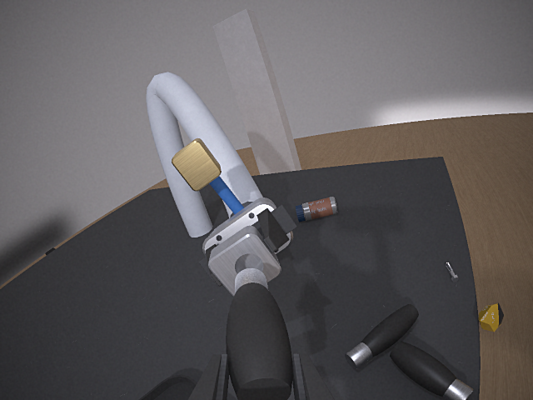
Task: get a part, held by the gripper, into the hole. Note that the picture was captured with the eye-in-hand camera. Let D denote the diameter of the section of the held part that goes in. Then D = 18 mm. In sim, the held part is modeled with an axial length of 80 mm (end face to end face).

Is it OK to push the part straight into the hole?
Yes. It's lined up and straight, so slide it straight in.
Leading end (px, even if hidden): x=250, y=281
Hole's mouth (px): x=249, y=266
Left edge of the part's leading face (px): x=235, y=282
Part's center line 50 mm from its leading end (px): x=257, y=338
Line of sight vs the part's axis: 29°
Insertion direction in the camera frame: [-0.09, -0.19, 0.98]
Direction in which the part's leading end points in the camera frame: [-0.09, -0.19, 0.98]
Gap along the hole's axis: 19.9 mm
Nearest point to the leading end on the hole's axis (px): x=250, y=281
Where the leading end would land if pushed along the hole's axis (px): x=248, y=266
